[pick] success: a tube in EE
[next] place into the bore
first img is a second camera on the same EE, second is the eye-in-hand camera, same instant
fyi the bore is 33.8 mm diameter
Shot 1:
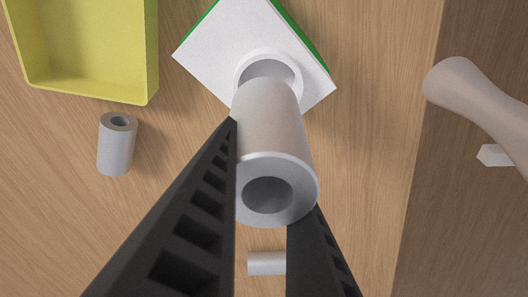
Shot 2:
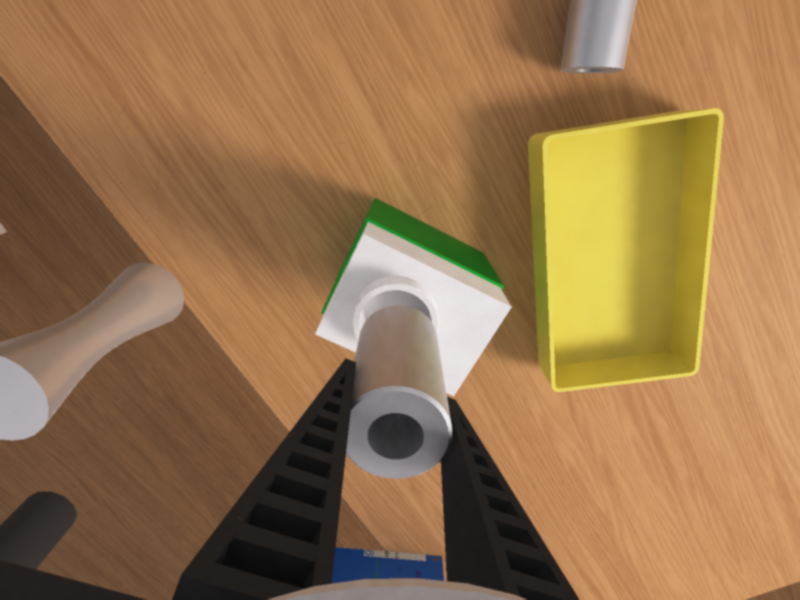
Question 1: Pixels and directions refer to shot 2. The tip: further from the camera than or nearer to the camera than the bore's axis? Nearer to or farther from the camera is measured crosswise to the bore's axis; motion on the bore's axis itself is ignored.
Nearer
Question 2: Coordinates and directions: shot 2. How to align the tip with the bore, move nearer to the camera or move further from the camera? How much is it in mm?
2 mm further
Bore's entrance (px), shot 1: [268, 89]
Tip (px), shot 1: [264, 108]
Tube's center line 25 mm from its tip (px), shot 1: [265, 135]
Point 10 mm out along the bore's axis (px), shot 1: [268, 96]
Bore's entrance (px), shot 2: [395, 324]
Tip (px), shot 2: [398, 341]
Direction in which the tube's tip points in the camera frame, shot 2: [0.01, -0.36, 0.93]
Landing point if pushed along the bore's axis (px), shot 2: [399, 320]
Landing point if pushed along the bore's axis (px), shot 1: [264, 91]
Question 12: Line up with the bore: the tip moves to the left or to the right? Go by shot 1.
Right
